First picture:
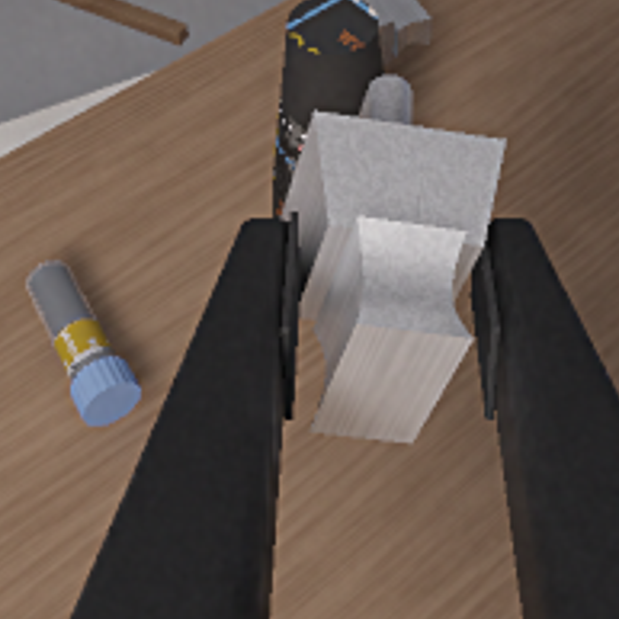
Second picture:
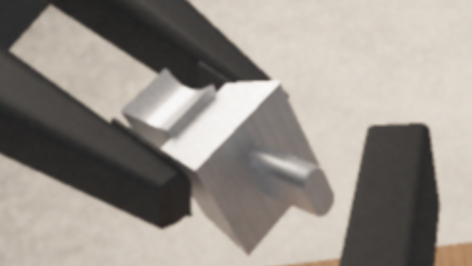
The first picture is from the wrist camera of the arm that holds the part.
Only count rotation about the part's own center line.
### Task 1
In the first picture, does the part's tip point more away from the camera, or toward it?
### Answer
Away

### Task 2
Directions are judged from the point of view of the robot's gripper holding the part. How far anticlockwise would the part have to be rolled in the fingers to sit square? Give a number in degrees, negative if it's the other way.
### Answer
13

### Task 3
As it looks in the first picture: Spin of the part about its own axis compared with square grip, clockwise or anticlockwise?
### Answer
Clockwise

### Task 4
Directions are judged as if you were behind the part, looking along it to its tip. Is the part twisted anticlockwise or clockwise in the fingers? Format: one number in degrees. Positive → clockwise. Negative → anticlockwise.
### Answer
13

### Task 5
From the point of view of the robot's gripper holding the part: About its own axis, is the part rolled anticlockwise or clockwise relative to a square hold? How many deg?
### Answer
Clockwise, 13°
